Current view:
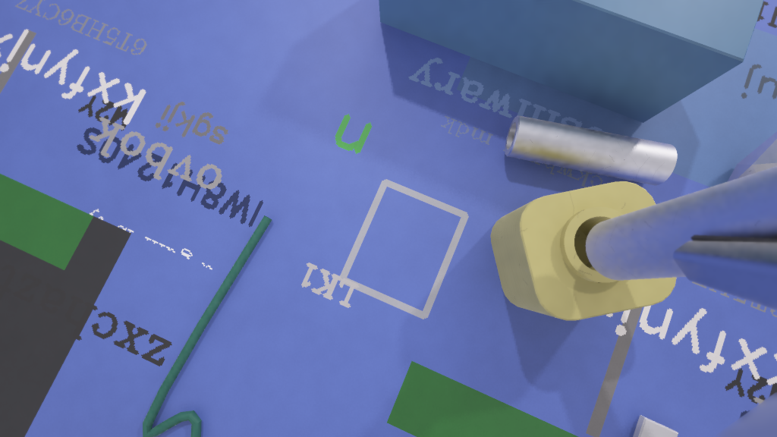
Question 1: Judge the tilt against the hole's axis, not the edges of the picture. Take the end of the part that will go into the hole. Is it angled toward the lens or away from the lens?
Toward the lens
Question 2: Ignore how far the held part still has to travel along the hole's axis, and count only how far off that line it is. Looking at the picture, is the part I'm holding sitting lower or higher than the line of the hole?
lower
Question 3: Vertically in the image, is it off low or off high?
Low
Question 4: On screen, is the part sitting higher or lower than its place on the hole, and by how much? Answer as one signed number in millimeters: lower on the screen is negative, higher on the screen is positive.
-2 mm
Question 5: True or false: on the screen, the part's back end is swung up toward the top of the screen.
True
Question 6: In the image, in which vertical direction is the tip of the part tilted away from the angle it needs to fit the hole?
Down
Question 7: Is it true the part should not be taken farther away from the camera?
No
